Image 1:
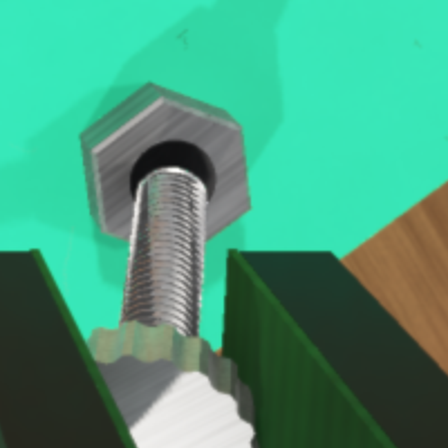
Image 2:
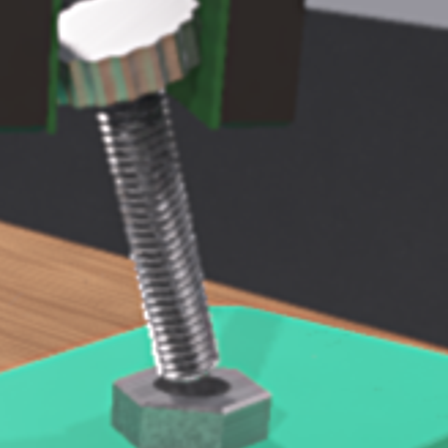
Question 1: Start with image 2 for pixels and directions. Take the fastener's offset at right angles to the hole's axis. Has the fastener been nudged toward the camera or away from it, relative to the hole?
Toward it
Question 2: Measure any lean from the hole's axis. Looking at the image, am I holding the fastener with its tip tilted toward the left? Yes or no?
No
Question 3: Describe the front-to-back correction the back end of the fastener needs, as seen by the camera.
Leaning away from the camera
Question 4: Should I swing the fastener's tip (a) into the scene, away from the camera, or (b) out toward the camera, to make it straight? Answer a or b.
b
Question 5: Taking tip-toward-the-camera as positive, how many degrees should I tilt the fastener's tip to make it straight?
14 degrees
